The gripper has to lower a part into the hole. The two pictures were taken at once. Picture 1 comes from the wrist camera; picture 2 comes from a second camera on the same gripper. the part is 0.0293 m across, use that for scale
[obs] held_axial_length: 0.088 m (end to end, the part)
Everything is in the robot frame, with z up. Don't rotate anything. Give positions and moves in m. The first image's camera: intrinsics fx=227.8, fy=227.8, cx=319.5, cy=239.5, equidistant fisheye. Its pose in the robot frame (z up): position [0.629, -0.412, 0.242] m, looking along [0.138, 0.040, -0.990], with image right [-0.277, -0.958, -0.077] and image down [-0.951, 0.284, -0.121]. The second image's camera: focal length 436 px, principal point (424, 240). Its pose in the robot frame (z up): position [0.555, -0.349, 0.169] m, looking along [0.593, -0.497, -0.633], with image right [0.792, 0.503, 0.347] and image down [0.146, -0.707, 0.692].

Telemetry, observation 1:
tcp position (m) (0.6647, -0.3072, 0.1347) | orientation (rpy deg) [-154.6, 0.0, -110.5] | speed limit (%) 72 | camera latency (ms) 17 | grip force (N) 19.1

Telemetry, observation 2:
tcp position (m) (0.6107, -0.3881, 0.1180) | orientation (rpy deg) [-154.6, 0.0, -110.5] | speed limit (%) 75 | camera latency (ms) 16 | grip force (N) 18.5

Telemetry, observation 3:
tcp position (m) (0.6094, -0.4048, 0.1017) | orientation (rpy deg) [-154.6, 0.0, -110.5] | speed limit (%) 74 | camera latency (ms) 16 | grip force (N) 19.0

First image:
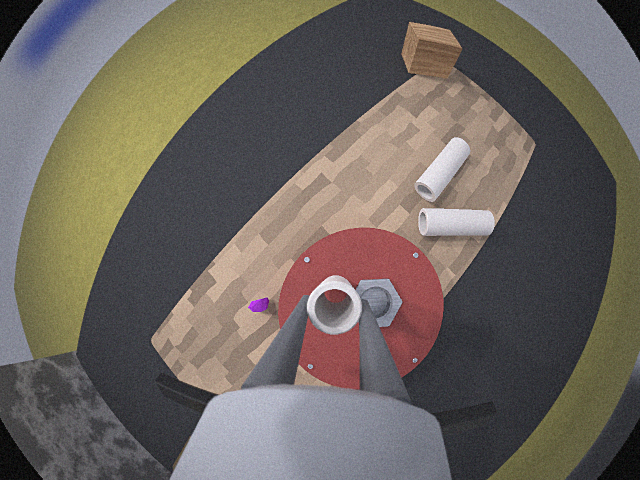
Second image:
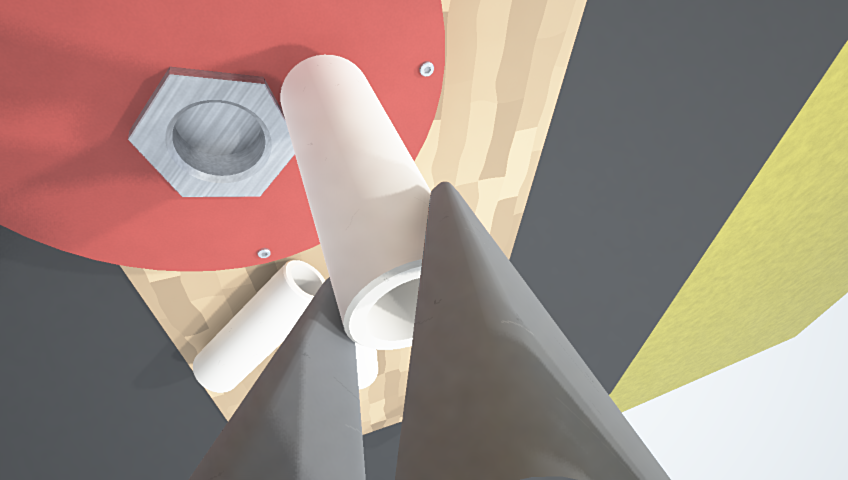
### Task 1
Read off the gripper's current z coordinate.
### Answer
0.1017
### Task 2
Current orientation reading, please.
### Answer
[-154.6, 0.0, -110.5]
